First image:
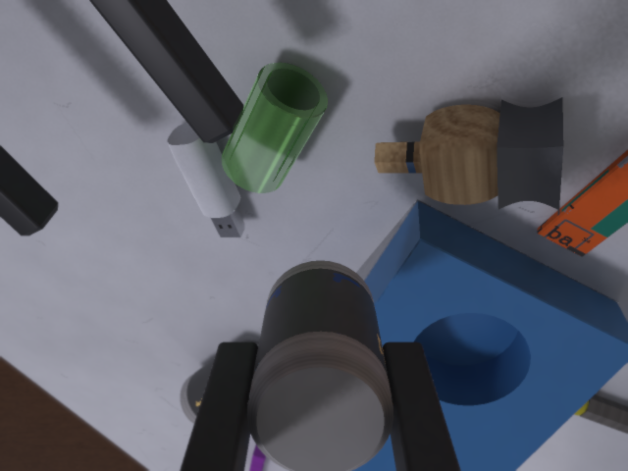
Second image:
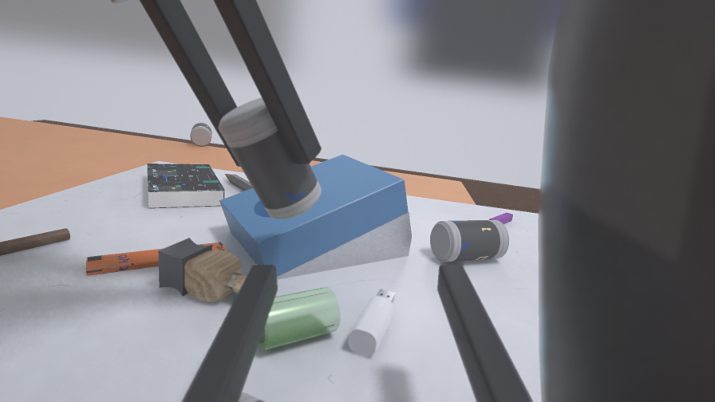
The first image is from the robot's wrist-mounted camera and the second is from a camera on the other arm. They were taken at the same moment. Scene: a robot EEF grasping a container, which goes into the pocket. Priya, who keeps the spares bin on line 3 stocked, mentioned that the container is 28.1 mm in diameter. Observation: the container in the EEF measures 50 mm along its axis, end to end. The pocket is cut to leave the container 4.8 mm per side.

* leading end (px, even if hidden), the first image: (320, 307)
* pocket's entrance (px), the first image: (468, 361)
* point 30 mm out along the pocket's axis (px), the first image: (479, 434)
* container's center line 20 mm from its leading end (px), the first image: (320, 344)
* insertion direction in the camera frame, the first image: [0.10, -0.49, 0.86]
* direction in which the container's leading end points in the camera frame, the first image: [0.00, -0.33, 0.94]
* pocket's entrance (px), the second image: (283, 202)
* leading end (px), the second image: (296, 203)
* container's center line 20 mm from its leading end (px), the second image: (278, 168)
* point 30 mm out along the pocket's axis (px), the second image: (270, 158)
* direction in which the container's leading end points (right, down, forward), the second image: [0.33, 0.79, 0.52]
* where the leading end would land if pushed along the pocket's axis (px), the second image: (306, 242)
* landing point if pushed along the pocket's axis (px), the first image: (328, 261)
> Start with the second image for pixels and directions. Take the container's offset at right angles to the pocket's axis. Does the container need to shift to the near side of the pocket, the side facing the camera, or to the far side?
far
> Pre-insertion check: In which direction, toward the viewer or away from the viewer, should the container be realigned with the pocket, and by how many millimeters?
Away from the viewer, 55.6 mm
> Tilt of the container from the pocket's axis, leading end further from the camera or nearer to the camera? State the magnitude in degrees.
3 degrees further
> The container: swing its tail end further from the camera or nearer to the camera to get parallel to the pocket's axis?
further
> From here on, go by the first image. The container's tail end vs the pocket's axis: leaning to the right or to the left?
right
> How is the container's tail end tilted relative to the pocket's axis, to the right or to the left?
right
